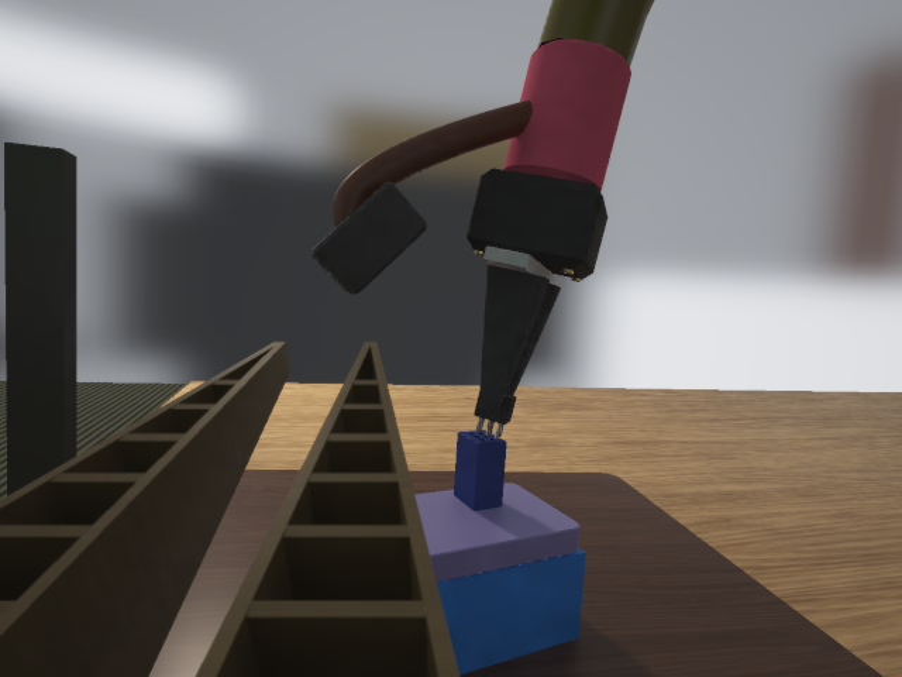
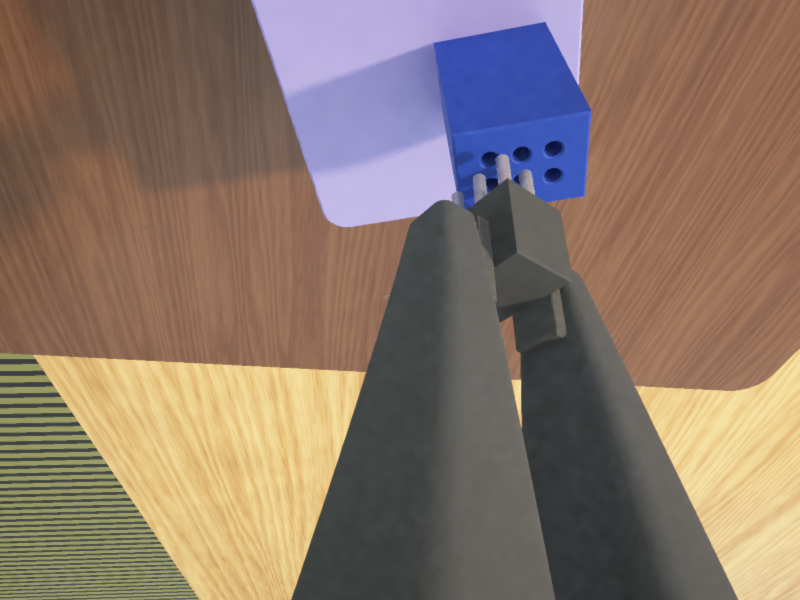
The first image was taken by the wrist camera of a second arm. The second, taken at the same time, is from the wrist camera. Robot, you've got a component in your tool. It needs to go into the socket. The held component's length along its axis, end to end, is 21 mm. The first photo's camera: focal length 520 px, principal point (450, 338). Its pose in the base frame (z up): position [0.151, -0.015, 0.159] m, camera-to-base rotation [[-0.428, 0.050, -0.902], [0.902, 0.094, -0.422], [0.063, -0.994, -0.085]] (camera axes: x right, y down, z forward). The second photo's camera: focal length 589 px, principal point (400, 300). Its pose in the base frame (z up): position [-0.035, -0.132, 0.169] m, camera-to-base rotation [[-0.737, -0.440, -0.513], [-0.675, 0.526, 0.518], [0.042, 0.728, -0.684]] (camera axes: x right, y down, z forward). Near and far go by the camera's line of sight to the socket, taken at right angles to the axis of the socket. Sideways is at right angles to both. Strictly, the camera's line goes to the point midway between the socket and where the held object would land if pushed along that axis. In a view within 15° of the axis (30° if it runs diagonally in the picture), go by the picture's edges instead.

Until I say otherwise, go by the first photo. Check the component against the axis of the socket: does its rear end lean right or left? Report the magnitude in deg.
9.9 deg right

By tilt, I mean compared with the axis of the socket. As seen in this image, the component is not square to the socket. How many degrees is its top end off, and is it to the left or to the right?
9.9 degrees, to the right

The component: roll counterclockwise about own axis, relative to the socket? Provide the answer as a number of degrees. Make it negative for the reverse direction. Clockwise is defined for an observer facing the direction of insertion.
43.1

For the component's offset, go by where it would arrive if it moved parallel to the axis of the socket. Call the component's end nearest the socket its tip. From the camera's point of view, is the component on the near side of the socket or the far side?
The near side.
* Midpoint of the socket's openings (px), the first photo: (481, 436)
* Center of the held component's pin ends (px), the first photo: (488, 434)
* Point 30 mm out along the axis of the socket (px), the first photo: (485, 377)
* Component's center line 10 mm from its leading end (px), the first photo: (493, 414)
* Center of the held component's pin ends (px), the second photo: (490, 185)
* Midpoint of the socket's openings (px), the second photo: (521, 168)
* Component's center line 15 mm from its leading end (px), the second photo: (498, 259)
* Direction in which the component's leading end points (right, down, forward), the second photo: [0.01, -0.83, 0.55]
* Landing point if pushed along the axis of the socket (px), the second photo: (488, 175)
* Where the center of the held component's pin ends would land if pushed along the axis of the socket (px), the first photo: (487, 439)
